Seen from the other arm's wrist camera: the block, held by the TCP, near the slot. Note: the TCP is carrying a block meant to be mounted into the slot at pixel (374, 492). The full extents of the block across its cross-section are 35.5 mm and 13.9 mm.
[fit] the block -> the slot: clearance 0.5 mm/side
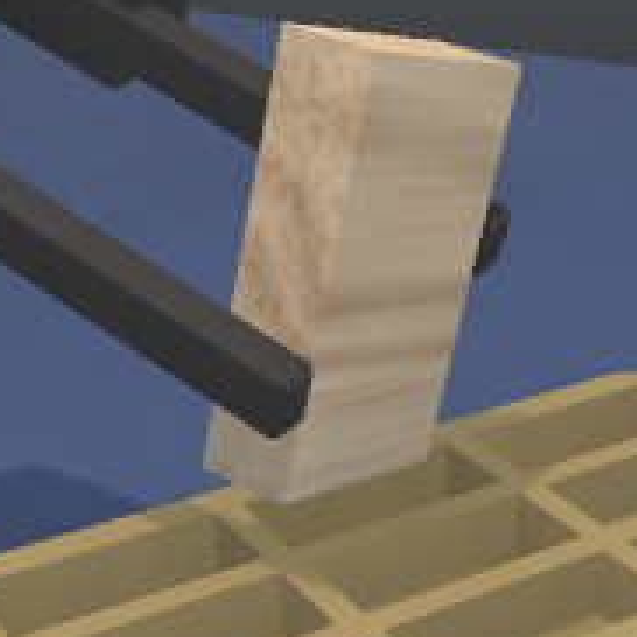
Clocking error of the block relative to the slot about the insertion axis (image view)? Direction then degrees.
CCW 22 deg
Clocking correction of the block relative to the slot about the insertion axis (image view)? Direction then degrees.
CW 22 deg
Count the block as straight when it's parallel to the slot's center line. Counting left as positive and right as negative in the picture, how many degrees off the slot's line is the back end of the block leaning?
-12°
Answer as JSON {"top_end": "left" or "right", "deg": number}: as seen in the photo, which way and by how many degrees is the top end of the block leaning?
{"top_end": "right", "deg": 12}
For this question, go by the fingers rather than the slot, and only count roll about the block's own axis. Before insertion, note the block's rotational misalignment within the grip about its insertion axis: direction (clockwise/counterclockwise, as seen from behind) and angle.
Clockwise, 2°
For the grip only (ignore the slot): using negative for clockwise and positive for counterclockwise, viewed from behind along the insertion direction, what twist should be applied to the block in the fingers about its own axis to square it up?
2°
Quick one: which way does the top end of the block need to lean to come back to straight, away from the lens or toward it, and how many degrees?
Toward the lens, 8°
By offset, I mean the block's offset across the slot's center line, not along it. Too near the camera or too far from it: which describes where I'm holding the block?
Too near the camera.
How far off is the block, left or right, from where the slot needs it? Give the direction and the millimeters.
7.8 mm left
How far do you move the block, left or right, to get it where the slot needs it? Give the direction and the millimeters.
7.8 mm right
